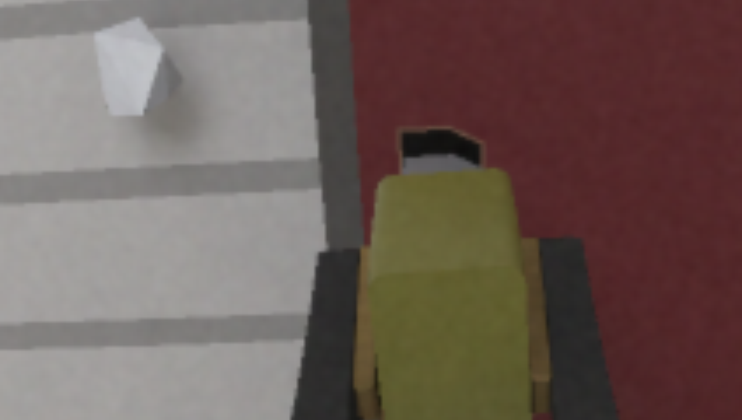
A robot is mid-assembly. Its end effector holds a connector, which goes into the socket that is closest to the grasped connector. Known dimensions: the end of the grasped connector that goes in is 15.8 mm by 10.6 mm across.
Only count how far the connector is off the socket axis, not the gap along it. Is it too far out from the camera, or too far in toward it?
Too far in toward the camera, 1 mm.

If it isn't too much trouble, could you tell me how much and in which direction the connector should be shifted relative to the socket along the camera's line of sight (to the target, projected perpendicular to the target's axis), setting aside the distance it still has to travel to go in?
1 mm away from the camera

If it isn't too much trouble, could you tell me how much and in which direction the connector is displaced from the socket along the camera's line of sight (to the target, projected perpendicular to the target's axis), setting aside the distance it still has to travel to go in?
1 mm toward the camera

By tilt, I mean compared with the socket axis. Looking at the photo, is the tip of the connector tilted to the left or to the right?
To the right.
